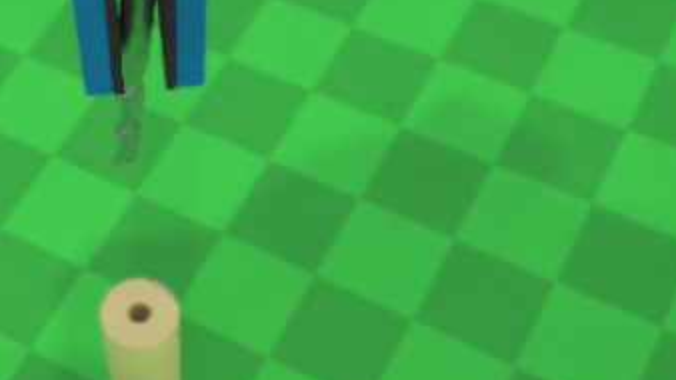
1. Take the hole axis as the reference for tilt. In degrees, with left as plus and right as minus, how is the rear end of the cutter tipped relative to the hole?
-5°
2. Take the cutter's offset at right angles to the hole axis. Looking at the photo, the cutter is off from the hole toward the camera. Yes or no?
Yes
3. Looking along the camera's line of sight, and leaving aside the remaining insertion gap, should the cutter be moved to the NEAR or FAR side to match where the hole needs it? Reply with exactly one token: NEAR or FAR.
FAR
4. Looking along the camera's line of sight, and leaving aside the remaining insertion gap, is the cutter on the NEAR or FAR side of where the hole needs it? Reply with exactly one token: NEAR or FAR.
NEAR
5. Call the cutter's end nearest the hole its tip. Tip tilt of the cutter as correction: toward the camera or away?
As correction, the tip should be tilted 10° toward the camera.
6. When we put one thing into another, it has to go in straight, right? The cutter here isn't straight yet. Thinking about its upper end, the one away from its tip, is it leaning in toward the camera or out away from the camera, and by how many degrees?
In toward the camera, 10 degrees.
